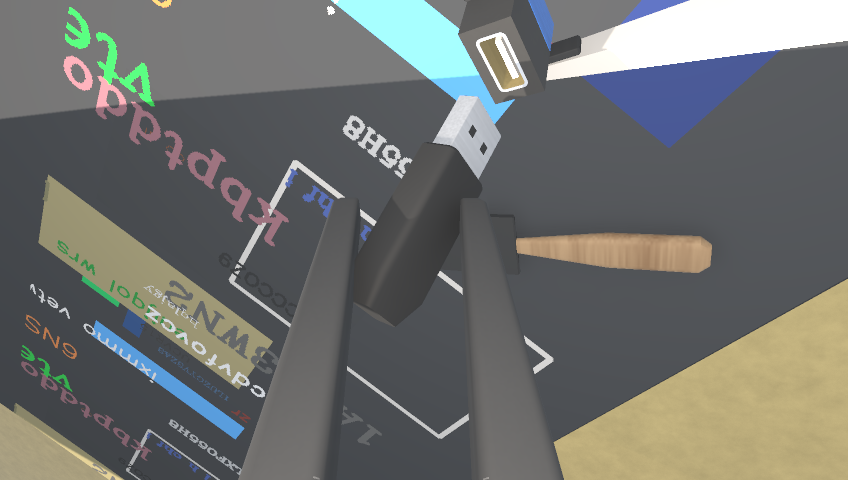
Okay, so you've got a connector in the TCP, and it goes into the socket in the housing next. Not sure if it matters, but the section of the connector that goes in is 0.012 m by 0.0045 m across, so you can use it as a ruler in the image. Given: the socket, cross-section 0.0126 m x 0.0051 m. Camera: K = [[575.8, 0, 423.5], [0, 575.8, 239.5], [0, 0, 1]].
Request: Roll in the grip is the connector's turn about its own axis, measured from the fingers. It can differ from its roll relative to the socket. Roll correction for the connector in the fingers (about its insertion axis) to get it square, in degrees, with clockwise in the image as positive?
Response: 32°
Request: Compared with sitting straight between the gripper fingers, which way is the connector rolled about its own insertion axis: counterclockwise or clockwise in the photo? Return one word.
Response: counterclockwise
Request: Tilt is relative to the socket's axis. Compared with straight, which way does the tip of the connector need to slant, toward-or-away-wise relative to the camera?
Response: Away from the camera
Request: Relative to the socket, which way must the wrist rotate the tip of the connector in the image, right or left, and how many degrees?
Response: Left, 15 degrees
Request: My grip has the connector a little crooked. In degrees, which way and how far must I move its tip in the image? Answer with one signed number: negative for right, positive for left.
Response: 15°
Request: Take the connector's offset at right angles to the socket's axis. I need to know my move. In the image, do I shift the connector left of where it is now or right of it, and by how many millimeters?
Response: Right of it, 1.9 mm
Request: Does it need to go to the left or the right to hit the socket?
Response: right
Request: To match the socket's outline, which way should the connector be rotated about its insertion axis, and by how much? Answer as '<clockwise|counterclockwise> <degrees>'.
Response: counterclockwise 3
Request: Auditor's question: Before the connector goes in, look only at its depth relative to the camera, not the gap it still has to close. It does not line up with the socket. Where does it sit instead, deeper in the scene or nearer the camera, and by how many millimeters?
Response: Deeper in the scene, 2.9 mm
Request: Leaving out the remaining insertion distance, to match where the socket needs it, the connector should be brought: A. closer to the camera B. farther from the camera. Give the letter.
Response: A
